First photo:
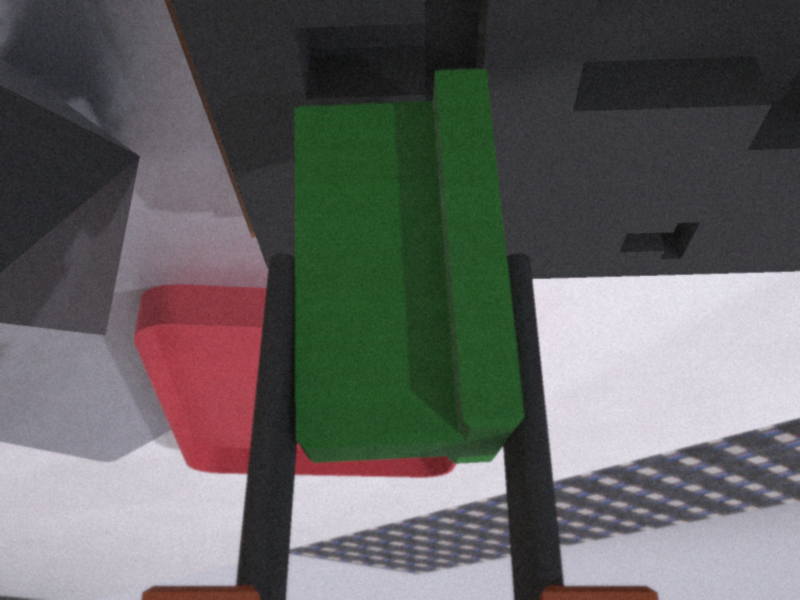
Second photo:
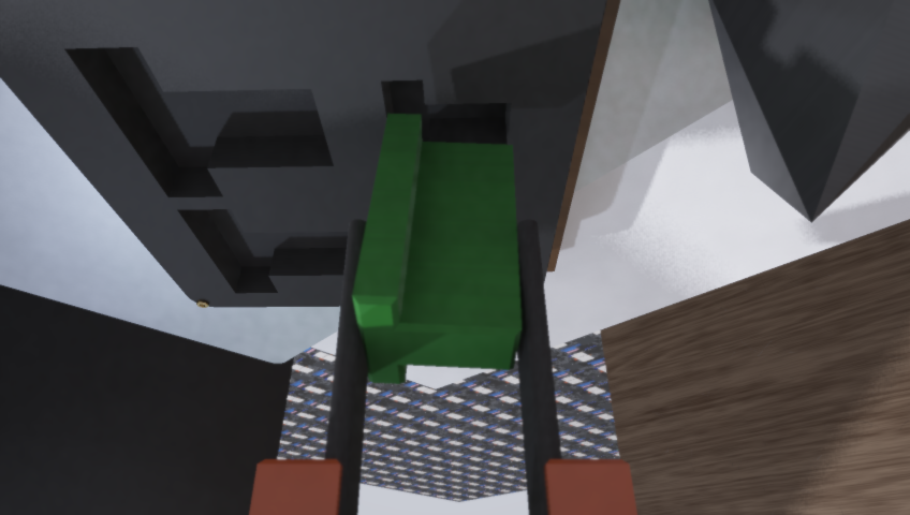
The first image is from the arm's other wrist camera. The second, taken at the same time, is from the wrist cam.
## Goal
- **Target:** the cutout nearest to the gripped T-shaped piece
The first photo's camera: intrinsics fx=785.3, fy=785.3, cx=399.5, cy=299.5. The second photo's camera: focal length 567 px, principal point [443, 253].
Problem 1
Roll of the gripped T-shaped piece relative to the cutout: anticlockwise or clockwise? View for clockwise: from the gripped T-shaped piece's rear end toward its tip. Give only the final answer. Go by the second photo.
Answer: Clockwise
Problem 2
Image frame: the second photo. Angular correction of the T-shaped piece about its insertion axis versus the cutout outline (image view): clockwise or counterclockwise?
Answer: counterclockwise
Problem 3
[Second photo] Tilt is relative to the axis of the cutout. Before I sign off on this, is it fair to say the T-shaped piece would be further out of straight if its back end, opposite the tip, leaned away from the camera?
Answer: No
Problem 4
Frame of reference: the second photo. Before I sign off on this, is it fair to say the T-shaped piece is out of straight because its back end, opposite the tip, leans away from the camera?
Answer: No
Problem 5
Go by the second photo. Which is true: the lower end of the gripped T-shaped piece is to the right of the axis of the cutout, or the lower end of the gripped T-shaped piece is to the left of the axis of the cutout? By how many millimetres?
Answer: Right, 0.8 mm
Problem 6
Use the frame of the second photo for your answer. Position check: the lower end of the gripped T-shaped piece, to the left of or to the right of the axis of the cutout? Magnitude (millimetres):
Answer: Right, 0.8 mm
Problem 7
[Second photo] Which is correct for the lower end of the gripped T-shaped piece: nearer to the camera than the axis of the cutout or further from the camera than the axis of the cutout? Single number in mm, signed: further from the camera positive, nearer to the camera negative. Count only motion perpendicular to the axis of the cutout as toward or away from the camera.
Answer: -1.0
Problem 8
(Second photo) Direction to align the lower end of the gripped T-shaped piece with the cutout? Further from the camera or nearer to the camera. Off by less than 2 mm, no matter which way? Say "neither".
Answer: neither
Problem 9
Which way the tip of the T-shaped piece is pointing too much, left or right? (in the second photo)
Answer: It points too much to the right.
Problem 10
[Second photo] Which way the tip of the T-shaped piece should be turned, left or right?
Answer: It should be turned to the left.
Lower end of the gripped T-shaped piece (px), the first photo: [388, 123]
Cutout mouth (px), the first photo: [391, 62]
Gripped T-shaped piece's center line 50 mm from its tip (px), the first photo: [402, 381]
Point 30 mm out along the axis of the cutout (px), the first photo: [392, 185]
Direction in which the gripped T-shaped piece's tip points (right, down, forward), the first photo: [-0.05, -0.93, 0.35]
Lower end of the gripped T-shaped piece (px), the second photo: [451, 162]
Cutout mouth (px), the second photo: [448, 128]
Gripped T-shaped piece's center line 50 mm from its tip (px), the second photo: [441, 305]
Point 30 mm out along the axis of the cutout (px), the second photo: [447, 207]
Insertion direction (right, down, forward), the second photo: [0.01, -0.84, 0.55]
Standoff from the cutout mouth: 14.6 mm
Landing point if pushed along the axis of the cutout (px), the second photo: [451, 125]
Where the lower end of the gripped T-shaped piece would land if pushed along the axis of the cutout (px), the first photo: [388, 65]
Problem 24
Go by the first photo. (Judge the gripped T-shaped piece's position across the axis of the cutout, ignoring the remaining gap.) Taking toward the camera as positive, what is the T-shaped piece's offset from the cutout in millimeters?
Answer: -1.0 mm
